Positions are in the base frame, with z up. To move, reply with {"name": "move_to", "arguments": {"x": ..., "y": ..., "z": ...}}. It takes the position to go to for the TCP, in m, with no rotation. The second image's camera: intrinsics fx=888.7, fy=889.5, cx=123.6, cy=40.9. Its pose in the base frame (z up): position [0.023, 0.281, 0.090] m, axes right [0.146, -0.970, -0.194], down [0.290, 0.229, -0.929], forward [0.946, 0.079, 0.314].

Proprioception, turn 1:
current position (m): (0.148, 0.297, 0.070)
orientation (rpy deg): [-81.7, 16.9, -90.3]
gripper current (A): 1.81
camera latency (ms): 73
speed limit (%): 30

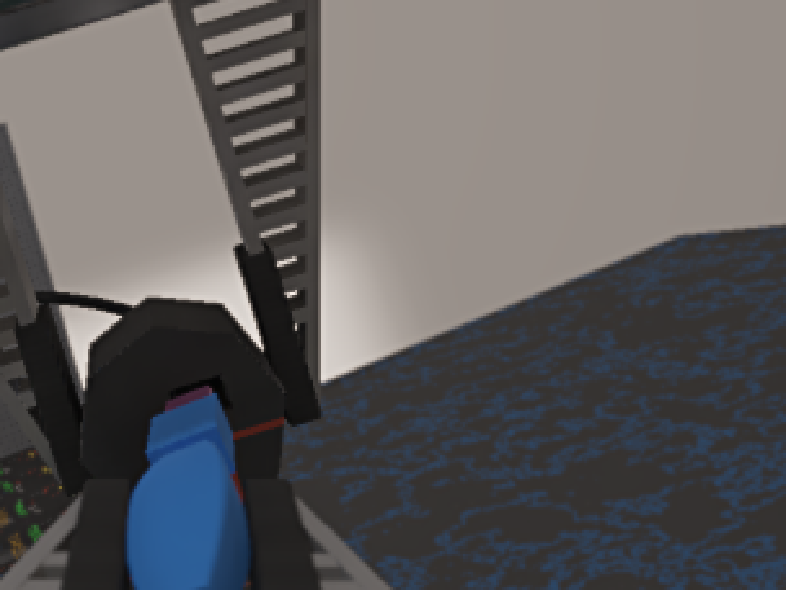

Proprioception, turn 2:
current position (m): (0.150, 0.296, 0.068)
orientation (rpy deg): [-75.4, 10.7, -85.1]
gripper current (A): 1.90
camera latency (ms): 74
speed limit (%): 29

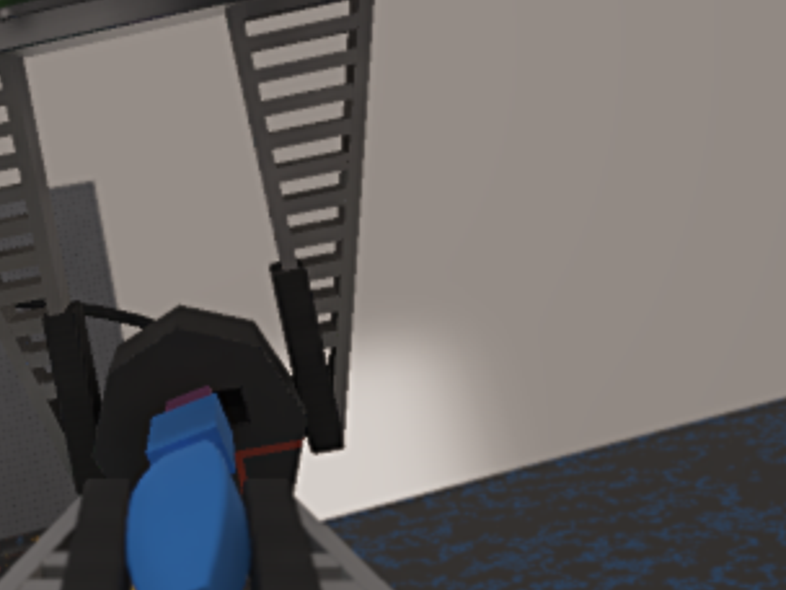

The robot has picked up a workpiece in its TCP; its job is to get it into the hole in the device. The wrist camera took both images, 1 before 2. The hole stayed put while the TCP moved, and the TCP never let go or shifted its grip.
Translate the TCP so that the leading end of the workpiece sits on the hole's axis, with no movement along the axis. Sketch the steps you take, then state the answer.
Now at (0.150, 0.296, 0.068)
Move by (0.000, -0.004, -0.002)
x: 0.150 + 0.000 = 0.150
y: 0.296 - 0.004 = 0.292
z: 0.068 - 0.002 = 0.066
Answer: {"name": "move_to", "arguments": {"x": 0.150, "y": 0.292, "z": 0.066}}
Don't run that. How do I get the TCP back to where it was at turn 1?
{"name": "move_to", "arguments": {"x": 0.148, "y": 0.297, "z": 0.070}}
